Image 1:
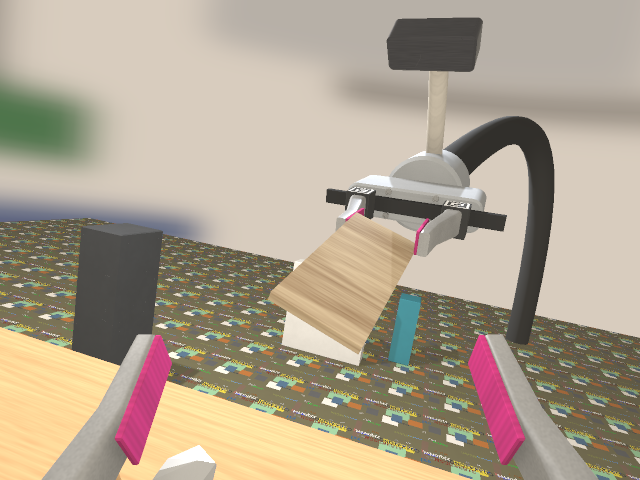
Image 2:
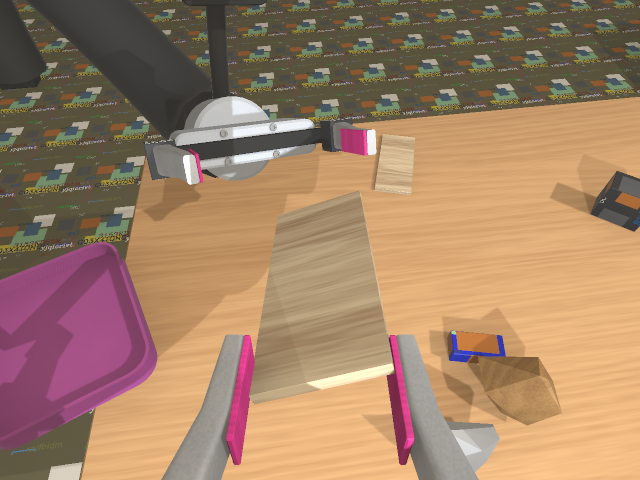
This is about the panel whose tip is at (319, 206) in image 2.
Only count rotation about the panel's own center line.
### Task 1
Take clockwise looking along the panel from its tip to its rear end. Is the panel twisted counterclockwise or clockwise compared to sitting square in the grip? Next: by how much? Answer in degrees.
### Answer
19° clockwise
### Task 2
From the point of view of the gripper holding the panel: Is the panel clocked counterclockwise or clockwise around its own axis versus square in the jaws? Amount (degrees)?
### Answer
19° counterclockwise
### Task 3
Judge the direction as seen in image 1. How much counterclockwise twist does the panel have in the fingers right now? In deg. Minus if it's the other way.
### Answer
-19
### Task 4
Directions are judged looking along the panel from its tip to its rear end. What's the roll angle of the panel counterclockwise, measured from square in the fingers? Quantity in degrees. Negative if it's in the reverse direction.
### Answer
-19
